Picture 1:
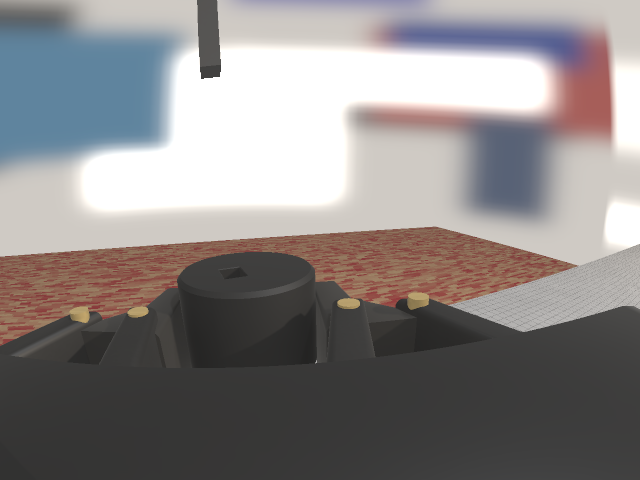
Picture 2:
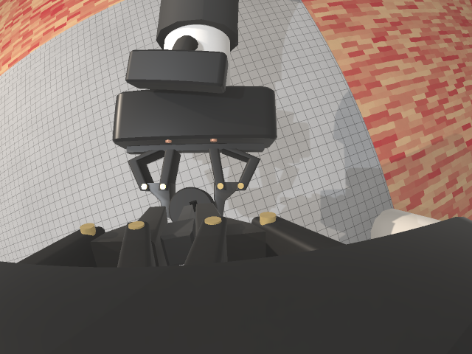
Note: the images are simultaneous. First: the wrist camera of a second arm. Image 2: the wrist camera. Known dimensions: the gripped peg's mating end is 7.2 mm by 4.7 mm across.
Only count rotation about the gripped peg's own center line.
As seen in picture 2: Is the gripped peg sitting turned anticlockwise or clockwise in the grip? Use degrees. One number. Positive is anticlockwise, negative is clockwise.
7
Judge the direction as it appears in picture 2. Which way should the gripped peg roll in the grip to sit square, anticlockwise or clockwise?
Clockwise
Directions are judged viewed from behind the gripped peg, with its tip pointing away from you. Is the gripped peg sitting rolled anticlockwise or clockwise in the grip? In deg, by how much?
Anticlockwise, 7°
